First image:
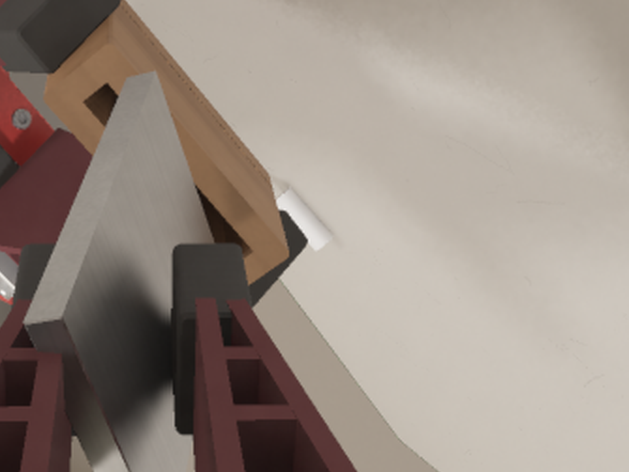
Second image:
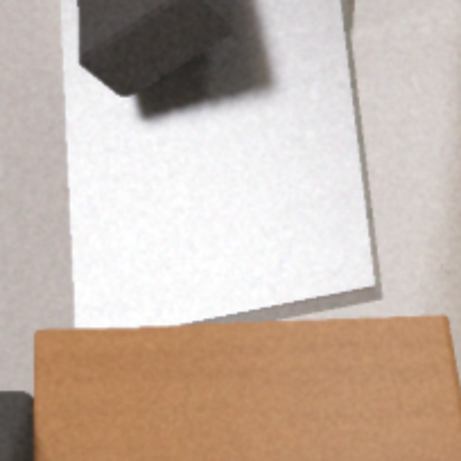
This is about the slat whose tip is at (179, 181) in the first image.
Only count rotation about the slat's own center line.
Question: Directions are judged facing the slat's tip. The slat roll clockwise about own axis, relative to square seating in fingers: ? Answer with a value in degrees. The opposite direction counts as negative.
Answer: 18.6
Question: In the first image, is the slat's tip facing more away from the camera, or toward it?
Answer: away
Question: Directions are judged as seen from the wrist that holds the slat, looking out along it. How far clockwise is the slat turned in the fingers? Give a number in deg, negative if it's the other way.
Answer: -18.6
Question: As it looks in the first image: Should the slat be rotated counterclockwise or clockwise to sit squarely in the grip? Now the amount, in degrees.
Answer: 18.6° clockwise
